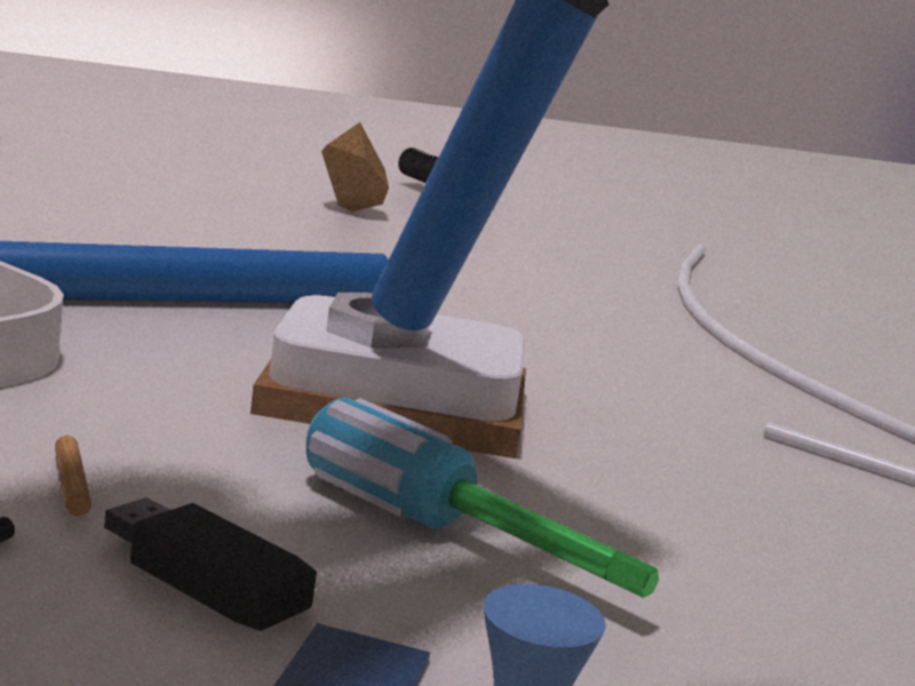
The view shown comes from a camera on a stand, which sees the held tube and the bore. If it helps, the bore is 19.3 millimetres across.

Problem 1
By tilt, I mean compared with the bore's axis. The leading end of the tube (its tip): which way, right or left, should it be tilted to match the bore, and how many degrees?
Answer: Right, 14.4°

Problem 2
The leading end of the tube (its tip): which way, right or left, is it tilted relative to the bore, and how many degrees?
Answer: Left, 14.4°

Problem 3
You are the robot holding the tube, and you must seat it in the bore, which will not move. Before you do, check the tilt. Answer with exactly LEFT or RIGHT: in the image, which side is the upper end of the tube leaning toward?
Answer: RIGHT

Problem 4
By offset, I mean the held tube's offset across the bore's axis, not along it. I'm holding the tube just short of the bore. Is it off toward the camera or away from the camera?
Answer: It's off toward the camera.

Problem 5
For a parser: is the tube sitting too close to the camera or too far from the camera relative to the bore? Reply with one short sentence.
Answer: It is too close to the camera.

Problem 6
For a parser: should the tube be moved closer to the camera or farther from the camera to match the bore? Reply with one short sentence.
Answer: It should be moved farther from the camera.

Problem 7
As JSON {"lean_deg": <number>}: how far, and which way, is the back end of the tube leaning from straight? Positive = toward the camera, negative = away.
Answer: {"lean_deg": 24.9}

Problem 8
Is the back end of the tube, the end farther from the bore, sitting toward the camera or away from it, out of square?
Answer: Toward the camera

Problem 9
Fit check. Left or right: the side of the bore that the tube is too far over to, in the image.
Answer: Right

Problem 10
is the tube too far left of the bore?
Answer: no
